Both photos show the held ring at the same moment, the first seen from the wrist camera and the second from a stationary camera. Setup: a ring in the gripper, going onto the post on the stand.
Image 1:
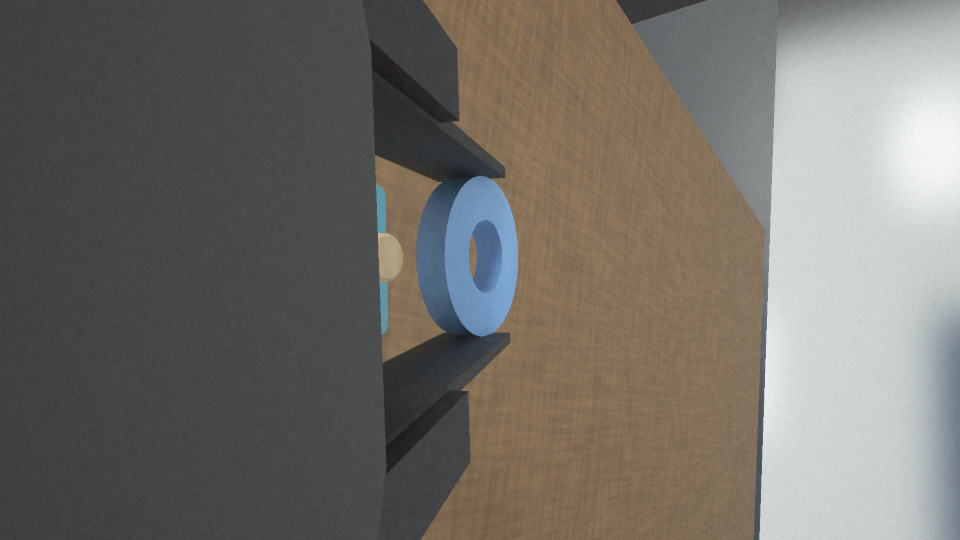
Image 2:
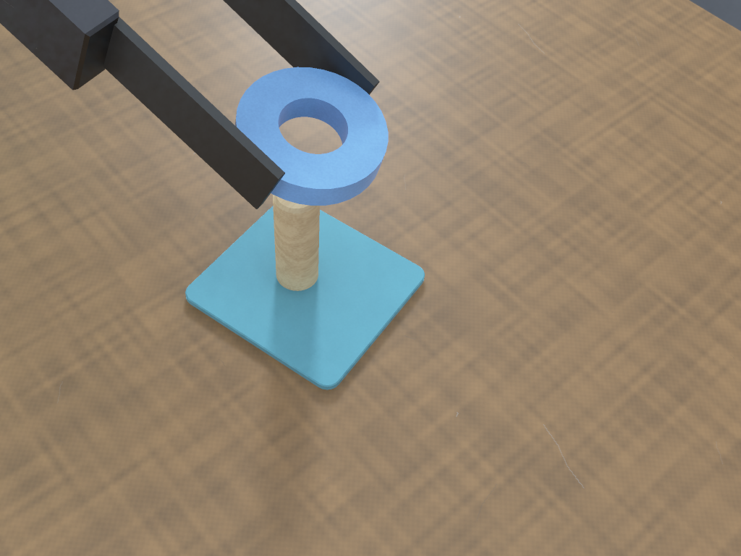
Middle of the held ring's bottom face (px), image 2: [308, 143]
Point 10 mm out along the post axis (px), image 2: [296, 173]
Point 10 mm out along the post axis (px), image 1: [407, 256]
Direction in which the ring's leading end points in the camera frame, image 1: [-0.89, 0.00, 0.45]
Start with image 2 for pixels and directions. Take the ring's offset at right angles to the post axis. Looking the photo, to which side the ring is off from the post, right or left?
Right
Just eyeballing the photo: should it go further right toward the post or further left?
It should go further left.
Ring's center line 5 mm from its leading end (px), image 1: [474, 256]
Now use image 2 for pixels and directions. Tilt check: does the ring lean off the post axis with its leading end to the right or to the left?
Left
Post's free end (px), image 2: [296, 193]
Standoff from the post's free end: 27.4 mm
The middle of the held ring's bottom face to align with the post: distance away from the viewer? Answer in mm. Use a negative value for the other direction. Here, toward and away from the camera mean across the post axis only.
3.7
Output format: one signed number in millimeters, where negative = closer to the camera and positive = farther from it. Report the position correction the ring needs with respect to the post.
3.7
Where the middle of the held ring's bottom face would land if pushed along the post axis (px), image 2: [308, 201]
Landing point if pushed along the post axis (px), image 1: [399, 258]
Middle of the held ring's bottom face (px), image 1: [459, 256]
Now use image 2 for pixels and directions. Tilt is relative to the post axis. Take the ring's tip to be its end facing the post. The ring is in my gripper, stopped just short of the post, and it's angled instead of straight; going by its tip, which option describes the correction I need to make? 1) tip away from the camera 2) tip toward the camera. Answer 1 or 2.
2
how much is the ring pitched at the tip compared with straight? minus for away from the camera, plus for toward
-8°
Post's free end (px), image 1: [387, 257]
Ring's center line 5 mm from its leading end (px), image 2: [311, 134]
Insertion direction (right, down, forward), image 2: [-0.06, 0.60, 0.80]
